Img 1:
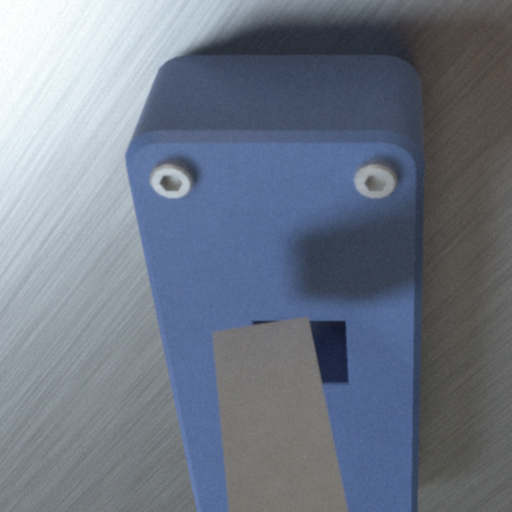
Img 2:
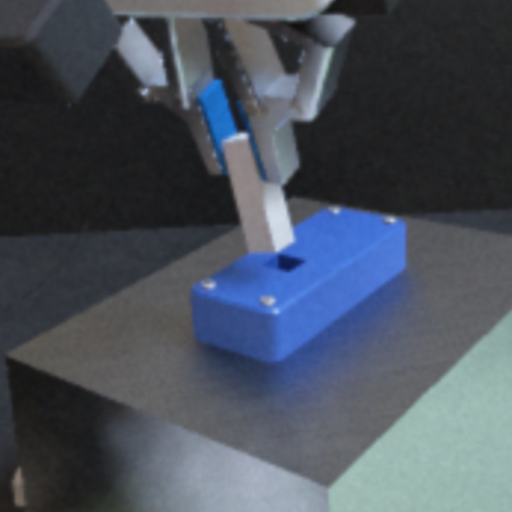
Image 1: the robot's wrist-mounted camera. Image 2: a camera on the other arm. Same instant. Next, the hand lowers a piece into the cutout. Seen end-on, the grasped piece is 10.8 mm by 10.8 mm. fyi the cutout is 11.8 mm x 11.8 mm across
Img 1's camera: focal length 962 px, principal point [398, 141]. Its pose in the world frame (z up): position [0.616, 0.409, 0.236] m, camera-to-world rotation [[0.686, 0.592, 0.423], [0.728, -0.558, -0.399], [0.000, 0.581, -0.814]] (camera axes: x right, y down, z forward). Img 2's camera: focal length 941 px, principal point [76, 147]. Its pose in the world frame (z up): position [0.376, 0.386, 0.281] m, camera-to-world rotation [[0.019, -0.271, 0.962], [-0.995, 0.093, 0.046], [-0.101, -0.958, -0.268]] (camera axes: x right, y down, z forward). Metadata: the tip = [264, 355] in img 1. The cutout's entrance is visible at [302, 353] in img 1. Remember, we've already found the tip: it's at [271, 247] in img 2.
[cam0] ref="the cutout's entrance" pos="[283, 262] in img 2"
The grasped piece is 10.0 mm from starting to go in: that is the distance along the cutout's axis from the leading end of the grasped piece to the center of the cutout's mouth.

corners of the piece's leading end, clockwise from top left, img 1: [212, 330], [307, 314], [312, 378], [222, 394]
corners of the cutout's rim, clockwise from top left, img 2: [259, 264], [278, 253], [307, 260], [289, 272]
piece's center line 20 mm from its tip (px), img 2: [257, 189]
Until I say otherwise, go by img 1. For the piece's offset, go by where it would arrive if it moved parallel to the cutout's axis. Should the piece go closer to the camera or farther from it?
Farther
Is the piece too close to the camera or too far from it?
Too close
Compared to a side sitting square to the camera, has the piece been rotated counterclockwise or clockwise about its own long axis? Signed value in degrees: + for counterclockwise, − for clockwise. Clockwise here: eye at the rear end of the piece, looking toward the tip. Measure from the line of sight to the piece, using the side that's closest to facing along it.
-1
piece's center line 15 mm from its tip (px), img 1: [280, 462]
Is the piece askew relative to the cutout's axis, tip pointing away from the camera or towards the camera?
away
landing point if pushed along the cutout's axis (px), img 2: [273, 275]
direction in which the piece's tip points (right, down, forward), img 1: [-0.22, -0.56, 0.80]
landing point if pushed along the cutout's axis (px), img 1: [273, 293]
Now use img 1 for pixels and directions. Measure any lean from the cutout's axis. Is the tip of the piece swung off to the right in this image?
No.
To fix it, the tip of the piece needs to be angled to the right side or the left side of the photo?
It needs to be angled to the right side.
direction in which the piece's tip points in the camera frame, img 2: [0.26, 0.96, 0.11]
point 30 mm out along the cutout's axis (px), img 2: [279, 179]
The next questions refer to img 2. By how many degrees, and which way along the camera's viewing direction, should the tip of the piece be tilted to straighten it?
7° away from the camera
